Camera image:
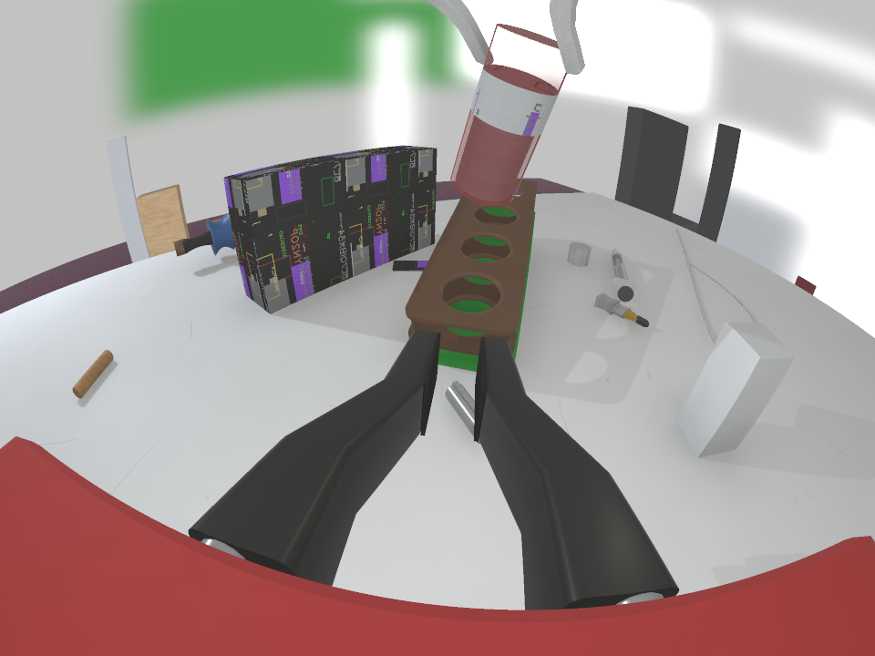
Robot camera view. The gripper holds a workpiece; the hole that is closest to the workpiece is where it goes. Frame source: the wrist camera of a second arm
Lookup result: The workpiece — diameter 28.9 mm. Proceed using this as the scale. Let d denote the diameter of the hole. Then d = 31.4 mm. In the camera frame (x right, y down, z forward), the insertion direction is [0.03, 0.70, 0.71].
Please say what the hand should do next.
Tilt the workpiece's tail end 14.8° left and 9.0° farther from the camera, pivoting on its leading end. Move the workpiece 3 mm left. Then slide it straight in.
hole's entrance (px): (471, 291)
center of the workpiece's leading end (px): (482, 187)
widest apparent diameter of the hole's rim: 59 px
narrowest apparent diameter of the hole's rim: 37 px
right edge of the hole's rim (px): (500, 292)
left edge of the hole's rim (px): (442, 289)
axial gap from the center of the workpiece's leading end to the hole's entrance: 60 mm
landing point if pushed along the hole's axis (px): (477, 291)
